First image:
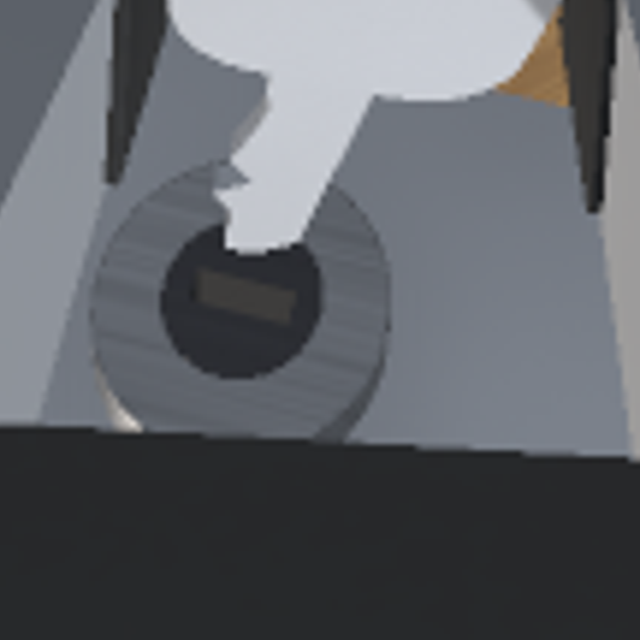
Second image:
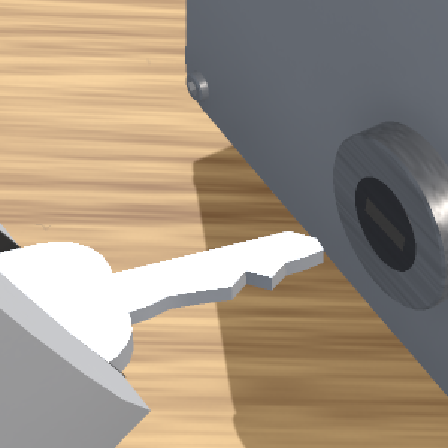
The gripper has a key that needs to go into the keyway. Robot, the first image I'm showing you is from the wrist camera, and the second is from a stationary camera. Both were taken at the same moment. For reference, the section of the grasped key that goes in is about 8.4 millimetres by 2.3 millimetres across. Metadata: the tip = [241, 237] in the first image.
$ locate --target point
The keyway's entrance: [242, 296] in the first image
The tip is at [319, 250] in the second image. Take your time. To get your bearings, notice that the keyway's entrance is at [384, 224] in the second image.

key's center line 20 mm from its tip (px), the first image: [298, 118]
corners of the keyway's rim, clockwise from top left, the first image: [198, 267], [296, 292], [287, 325], [187, 299]
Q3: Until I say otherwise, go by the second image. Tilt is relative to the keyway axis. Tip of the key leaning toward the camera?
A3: Yes
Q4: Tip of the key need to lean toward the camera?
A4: No
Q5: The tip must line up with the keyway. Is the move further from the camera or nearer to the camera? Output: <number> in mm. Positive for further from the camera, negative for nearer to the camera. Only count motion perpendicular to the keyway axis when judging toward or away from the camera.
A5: 0.5
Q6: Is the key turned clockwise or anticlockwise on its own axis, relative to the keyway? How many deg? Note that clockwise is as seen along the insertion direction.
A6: 11° anticlockwise
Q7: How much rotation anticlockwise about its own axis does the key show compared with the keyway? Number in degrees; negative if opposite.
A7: 11
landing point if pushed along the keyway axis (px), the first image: [241, 304]
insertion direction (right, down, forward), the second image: [0.82, -0.33, 0.47]
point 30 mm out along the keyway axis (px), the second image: [201, 310]
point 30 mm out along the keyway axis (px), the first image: [244, 102]
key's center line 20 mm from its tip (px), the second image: [179, 285]
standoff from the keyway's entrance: 11.1 mm
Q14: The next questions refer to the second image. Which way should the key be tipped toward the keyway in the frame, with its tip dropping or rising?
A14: rising
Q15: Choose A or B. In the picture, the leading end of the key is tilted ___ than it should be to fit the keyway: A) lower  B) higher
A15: A
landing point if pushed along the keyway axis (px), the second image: [384, 220]
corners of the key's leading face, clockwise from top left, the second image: [316, 238], [323, 249], [323, 262], [316, 251]
